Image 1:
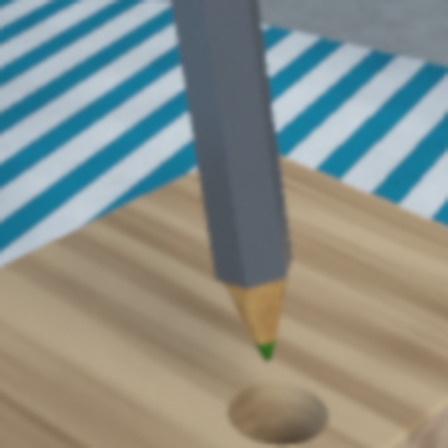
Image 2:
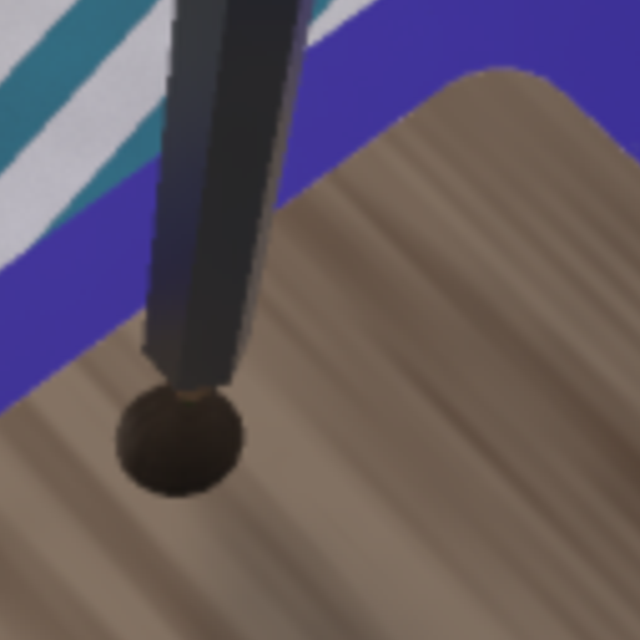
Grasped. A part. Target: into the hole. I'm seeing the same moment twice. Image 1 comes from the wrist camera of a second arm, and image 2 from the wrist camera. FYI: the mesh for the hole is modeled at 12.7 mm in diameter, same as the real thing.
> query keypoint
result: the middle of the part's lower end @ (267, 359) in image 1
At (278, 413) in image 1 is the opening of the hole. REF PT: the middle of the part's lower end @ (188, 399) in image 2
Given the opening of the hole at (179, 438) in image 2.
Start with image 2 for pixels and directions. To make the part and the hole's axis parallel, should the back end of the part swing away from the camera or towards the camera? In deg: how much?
Away, 7 degrees
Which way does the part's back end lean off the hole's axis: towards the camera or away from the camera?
Towards
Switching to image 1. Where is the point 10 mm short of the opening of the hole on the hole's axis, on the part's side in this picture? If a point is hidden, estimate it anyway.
(282, 348)
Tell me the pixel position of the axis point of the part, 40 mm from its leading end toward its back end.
(222, 51)
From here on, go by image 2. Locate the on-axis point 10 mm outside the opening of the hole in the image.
(168, 390)
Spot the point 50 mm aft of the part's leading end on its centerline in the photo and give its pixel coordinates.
(224, 144)
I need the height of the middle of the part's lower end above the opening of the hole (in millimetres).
8.3 mm
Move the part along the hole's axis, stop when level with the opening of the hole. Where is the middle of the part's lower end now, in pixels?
(196, 439)
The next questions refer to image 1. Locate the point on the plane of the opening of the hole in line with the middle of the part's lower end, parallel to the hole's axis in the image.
(264, 413)
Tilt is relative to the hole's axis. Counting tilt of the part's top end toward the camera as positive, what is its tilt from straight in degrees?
-3°
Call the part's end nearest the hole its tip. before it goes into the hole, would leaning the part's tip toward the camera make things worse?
yes
